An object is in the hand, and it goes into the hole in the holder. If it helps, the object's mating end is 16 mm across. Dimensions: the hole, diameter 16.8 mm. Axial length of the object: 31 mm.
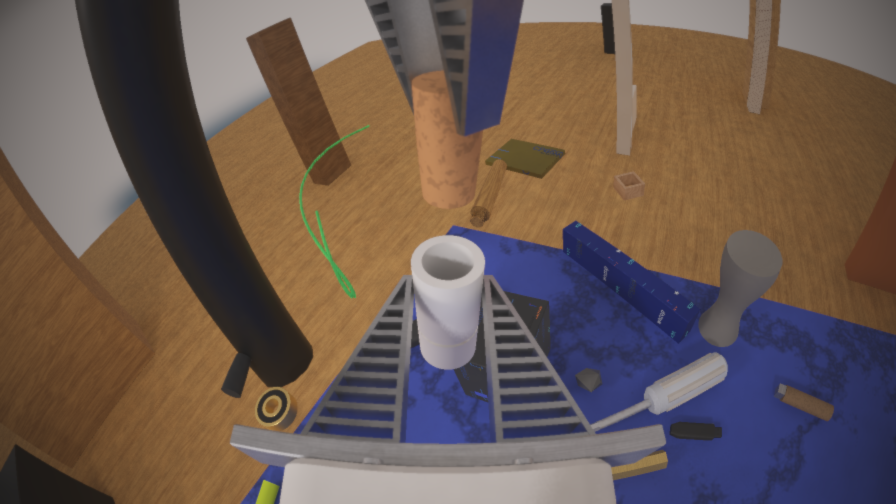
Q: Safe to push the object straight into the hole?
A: Yes. It's lined up and straight, so push it straight in.

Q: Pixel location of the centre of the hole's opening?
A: (448,260)

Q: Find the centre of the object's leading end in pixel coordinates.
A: (448,192)

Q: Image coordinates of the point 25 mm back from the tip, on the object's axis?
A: (449,106)

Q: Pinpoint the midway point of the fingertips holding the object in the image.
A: (453,119)

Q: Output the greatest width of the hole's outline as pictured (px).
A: 53 px

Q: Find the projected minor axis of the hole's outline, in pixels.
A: 38 px

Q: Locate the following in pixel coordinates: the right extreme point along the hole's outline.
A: (474,260)

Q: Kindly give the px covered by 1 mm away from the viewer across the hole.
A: 2.3

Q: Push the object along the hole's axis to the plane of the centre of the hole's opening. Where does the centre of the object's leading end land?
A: (448,260)
